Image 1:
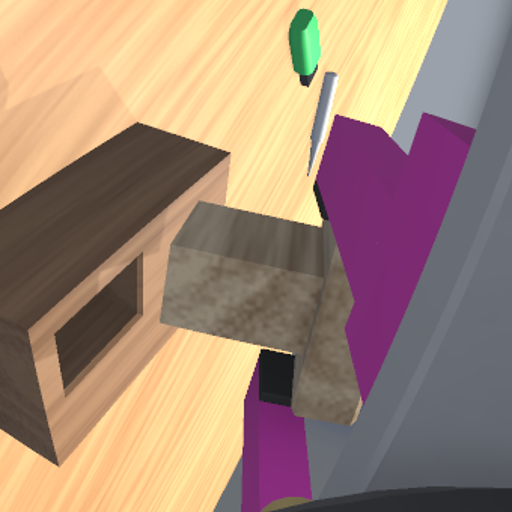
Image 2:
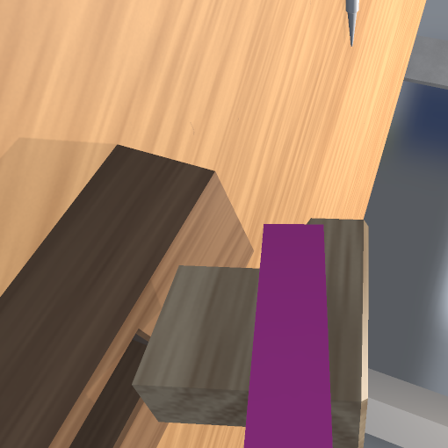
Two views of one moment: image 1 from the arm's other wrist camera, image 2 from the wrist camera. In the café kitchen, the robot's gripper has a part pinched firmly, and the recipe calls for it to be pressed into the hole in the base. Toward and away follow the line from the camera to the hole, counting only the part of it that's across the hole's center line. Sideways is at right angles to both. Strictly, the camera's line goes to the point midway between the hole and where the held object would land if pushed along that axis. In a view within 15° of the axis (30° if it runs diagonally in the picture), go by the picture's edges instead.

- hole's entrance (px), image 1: (104, 323)
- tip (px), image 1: (180, 257)
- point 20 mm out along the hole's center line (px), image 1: (187, 364)
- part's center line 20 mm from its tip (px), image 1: (276, 278)
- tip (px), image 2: (169, 340)
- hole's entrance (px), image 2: (121, 403)
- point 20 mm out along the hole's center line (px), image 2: (199, 437)
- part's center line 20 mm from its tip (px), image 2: (264, 344)
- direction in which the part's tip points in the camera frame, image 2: [-1.00, -0.03, 0.05]
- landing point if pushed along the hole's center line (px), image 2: (132, 326)
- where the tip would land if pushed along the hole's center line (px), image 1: (142, 241)
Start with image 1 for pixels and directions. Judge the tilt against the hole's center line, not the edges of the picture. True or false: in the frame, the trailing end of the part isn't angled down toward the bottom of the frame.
True
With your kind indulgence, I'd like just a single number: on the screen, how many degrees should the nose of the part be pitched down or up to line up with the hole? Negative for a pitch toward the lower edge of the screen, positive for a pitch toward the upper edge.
+11°
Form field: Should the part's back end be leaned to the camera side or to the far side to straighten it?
The back end should be leaned 13° to the camera side.
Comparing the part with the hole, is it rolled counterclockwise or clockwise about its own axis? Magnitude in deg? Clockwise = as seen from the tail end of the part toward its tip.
15° clockwise
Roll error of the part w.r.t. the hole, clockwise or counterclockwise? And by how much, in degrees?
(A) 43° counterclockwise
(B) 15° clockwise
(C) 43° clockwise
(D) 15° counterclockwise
B
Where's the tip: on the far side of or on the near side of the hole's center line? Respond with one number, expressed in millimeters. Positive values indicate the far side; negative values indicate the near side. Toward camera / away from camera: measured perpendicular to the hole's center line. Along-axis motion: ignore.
1
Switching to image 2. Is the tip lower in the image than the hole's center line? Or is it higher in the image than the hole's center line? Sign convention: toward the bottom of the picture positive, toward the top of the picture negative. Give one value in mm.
-15
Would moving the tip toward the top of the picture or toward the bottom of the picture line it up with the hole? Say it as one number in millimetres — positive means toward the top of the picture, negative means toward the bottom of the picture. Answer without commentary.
-15
